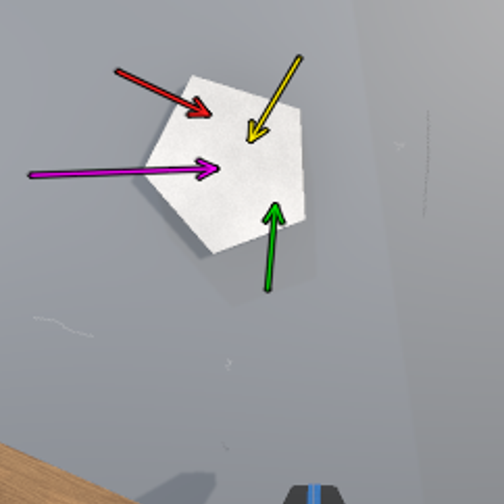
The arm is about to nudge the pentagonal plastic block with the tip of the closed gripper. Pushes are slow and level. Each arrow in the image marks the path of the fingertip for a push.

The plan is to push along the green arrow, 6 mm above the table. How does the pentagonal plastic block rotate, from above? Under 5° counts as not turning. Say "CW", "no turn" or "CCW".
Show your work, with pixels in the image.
The push goes from [267, 289] to [275, 205].
In the image, it goes mostly up.
The center of mass is at [232, 167].
The push's line passes right of the center of mass.
Pushing up, right of the center of mass, turns it counterclockwise.
Answer: CCW
